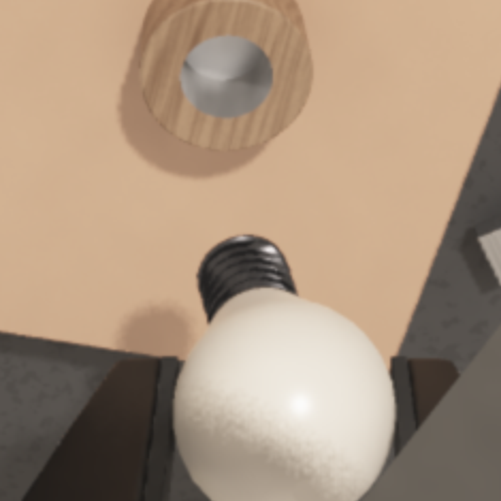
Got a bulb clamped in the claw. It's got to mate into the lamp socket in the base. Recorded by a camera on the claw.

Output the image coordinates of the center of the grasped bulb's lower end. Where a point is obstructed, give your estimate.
[241, 271]
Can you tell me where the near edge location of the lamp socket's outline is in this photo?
[223, 35]
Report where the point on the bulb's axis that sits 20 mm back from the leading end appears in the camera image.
[272, 372]
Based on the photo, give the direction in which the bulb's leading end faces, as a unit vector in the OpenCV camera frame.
[-0.21, -0.45, 0.87]
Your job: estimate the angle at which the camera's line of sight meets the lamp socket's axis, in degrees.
27
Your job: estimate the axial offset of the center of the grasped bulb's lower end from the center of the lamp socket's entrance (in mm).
27
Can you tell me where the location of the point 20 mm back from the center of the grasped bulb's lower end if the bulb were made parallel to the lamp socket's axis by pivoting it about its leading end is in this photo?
[250, 374]
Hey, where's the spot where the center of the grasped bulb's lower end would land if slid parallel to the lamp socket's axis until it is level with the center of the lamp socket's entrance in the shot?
[232, 162]
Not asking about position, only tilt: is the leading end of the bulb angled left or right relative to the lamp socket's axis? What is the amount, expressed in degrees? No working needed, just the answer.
7° left
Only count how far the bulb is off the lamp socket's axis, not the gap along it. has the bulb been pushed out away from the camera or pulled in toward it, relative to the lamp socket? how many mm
pushed out away from the camera, 14 mm
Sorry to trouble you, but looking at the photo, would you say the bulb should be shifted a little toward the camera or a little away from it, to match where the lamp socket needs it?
toward
